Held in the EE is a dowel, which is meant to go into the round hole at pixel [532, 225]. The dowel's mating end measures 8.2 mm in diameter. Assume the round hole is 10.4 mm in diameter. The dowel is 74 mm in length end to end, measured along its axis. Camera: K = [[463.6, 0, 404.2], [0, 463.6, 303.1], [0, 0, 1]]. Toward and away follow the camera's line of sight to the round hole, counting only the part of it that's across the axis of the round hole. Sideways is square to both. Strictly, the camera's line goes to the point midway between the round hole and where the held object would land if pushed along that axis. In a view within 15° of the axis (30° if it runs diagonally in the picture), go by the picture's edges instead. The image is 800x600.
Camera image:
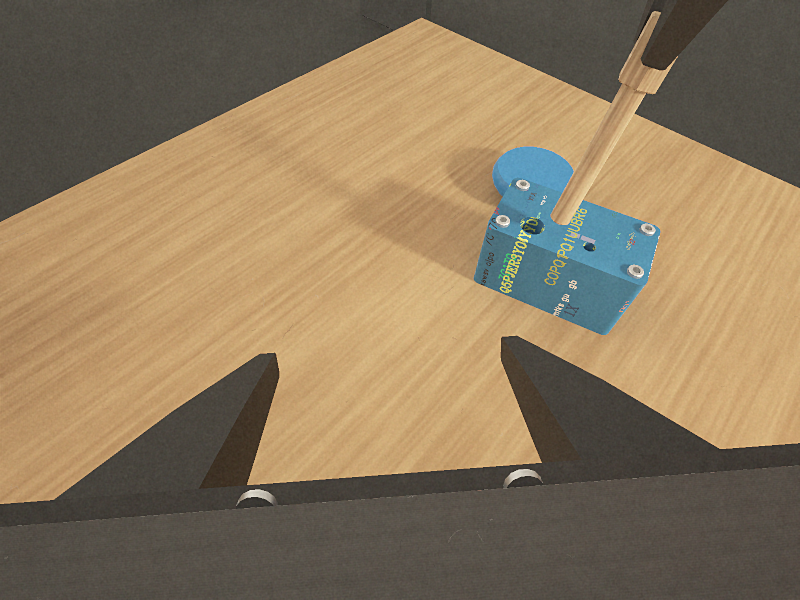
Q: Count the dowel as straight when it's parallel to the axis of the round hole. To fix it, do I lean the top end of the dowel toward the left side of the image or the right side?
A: Left side
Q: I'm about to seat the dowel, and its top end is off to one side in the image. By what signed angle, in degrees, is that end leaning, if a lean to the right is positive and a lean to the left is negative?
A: 6°
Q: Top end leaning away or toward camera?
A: away
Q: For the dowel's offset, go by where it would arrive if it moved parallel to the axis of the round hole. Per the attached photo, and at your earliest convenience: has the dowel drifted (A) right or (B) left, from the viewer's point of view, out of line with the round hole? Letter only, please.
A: A
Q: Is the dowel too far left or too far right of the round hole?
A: right
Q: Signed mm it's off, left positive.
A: -9.3 mm
